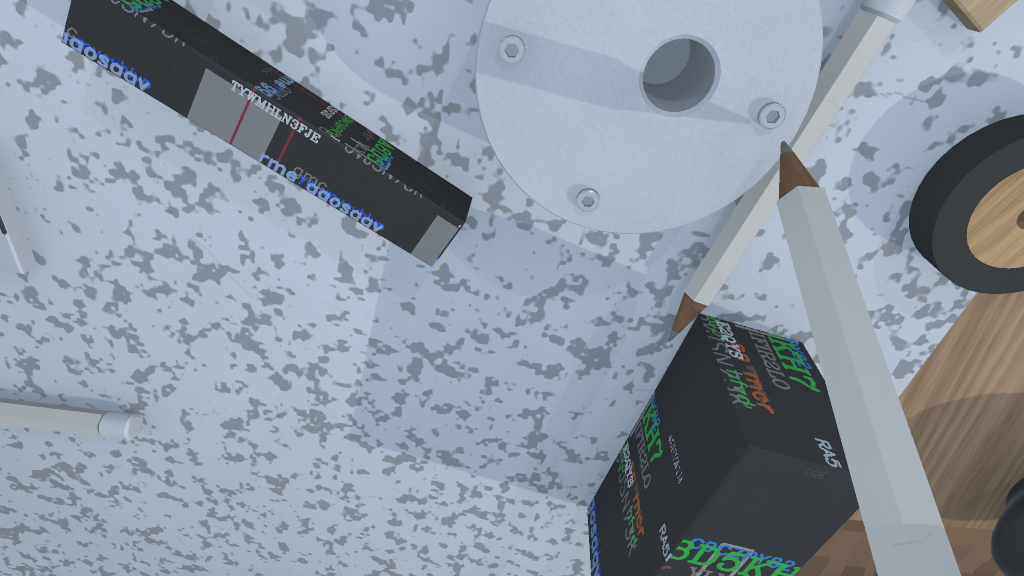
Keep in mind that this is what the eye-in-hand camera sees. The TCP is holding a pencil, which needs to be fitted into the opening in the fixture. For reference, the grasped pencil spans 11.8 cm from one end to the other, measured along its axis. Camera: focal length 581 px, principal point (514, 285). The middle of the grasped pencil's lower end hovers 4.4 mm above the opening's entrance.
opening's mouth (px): (679, 77)
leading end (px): (783, 142)
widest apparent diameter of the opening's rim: 78 px
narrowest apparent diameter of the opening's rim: 68 px
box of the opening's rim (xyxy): [643, 39, 716, 113]
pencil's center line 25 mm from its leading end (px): (808, 223)
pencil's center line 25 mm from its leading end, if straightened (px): (828, 185)
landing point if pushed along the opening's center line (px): (776, 136)
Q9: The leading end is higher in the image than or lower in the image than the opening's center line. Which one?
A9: lower
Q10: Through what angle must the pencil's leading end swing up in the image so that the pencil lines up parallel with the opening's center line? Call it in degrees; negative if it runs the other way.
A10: -20
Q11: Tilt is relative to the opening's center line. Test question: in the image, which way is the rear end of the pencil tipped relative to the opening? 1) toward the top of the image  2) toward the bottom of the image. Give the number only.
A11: 2
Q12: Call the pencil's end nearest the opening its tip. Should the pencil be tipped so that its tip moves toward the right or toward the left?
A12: Its tip should move toward the left.
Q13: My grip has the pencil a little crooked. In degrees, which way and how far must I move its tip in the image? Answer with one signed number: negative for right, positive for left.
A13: 2°
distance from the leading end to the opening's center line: 27.0 mm
